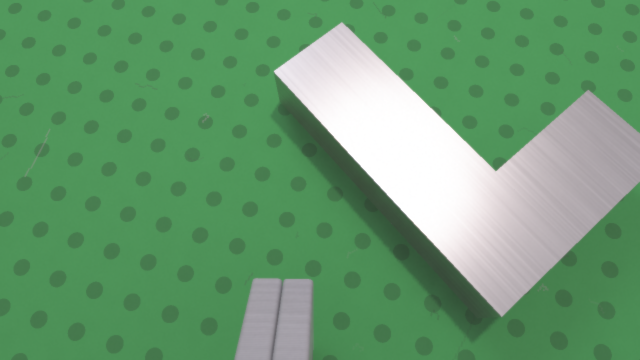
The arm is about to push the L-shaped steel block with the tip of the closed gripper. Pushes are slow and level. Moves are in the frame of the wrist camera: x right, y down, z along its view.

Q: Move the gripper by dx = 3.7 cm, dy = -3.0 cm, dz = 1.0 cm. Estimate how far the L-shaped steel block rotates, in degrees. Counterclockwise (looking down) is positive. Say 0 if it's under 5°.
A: 0

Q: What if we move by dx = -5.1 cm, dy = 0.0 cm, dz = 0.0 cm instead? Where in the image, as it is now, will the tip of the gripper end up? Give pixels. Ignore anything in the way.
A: (66, 310)
